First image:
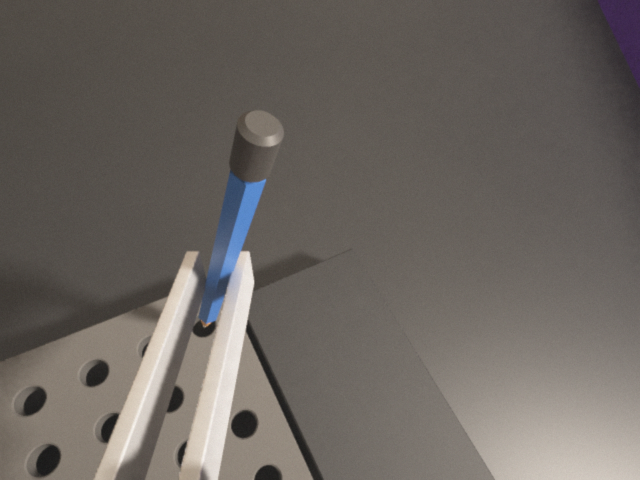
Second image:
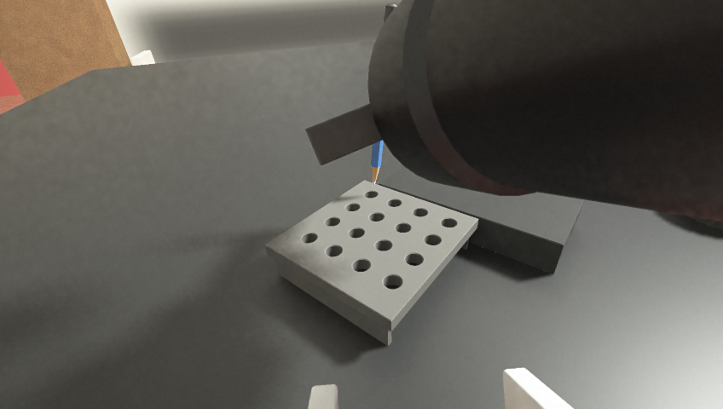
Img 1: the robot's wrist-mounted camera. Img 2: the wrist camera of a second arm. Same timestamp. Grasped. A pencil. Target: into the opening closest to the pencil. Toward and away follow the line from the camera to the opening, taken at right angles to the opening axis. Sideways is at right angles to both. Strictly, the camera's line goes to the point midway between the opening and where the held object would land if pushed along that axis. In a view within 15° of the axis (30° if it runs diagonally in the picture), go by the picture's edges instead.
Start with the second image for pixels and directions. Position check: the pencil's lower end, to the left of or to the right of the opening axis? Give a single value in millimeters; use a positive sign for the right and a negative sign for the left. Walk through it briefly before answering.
Lower end at (373,186), opening at (370,194)
Gap along the axis ≈ 7.4 mm
Pushed straight in, it lands at (374,195)
Its miss has a component of 3.2 px to the right
Scale that way ≈ 1.38 px/mm
Offset = 3.2 / 1.38 = 2.3 mm
So: 2.3
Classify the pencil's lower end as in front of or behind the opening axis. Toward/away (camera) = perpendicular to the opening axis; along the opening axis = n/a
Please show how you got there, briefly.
The second image: lower end at (373,186), opening at (370,194)
The first image: lower end at (204,326), opening at (203,325)
Let g be the gap along the axis, d the offset away from the second image's camera, and s the offset to the right in the second image
s ≈ 2.3 mm
In the second image it looks 5.4 mm out along the axis: 0.86 g + 0.52 d = 5.4
In the first image it looks 0.4 mm across the axis (right is positive): 0.68 d + 0.73 s = 0.4
Solving: g = 7.4 mm, d = -1.9 mm
So: In front
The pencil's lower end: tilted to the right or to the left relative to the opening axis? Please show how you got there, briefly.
Lower end at (373,186)
50 mm back along its center line: (380,116)
If it were straight, that would be at (370,117)
The difference has a component of 9.9 px to the right
At about 1.58 px/mm, that's 9.9 / 1.58 = 6.3 mm
Its top leans asin(6.3 / 50) = 7° that way, so its lower end points to the left
So: Left
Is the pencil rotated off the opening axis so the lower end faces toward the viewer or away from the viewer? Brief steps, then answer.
If it were straight, the pencil would be seen about 60° from end-on
It's seen about 63° from end-on
Its top leans 63 - 60 = 3° away from the viewer, so its lower end points toward the viewer
So: Toward
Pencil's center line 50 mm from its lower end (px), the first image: (218,278)
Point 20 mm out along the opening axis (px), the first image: (199,309)
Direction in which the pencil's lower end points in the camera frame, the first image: [-0.32, 0.46, 0.83]
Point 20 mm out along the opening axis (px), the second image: (369,169)
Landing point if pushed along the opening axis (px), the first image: (205,331)
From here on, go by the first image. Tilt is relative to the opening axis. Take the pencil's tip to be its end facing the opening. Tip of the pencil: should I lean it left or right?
Right.
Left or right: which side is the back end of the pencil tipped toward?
Right
